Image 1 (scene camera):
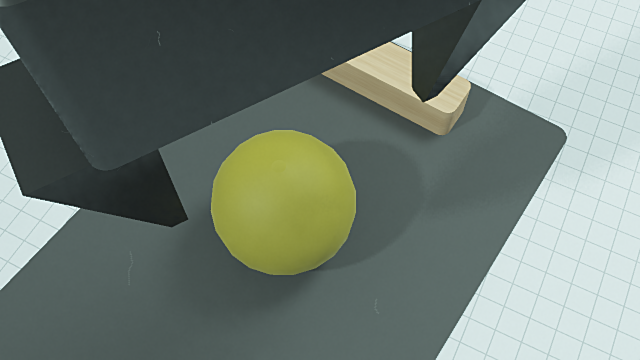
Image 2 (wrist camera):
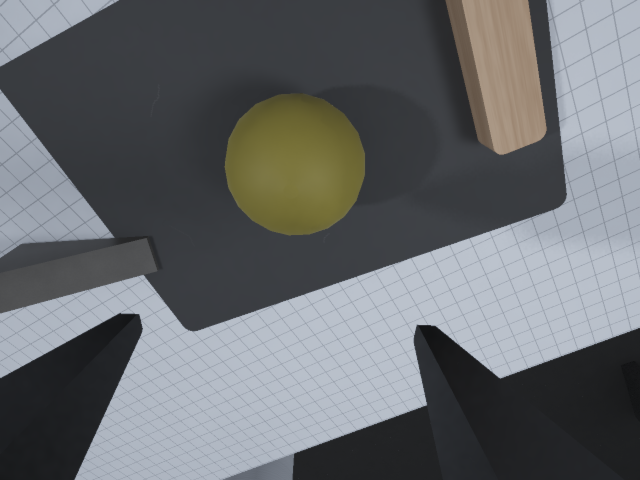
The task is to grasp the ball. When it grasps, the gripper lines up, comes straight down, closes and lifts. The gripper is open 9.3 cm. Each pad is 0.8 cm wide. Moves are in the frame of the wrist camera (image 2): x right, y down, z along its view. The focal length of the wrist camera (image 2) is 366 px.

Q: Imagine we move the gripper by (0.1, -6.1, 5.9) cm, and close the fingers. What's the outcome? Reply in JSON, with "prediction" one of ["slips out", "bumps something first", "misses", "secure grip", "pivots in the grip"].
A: {"prediction": "secure grip"}
